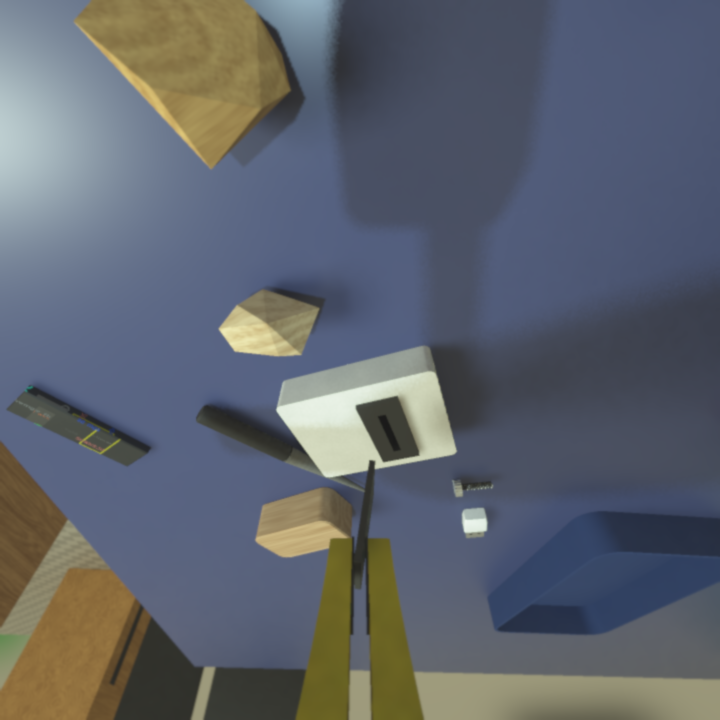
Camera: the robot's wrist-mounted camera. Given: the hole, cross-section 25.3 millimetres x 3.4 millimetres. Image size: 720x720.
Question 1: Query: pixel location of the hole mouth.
x=389, y=434
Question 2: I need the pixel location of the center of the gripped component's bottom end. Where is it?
x=371, y=478
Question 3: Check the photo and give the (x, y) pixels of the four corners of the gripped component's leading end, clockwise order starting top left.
x=369, y=459, x=375, y=460, x=373, y=494, x=368, y=494
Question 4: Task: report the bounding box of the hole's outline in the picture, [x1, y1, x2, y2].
[377, 414, 401, 451]
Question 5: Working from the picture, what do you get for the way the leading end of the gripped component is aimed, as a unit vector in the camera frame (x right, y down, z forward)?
[0.15, -0.67, 0.73]
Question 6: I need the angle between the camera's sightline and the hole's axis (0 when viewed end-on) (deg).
52.8°
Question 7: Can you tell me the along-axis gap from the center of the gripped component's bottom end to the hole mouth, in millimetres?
24.3 mm
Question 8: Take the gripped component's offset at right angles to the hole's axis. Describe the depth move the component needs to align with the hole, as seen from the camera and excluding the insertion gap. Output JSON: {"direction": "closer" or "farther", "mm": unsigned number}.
{"direction": "farther", "mm": 6.8}
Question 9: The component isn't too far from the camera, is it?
No, it isn't.
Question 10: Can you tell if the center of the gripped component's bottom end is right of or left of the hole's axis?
left
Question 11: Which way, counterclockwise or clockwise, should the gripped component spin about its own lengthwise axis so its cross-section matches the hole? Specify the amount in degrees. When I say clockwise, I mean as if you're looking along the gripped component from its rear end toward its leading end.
counterclockwise, 18.5°
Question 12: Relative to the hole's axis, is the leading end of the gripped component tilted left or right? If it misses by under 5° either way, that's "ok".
right
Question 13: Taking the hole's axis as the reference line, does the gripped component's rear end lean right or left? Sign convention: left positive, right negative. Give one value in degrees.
9.0
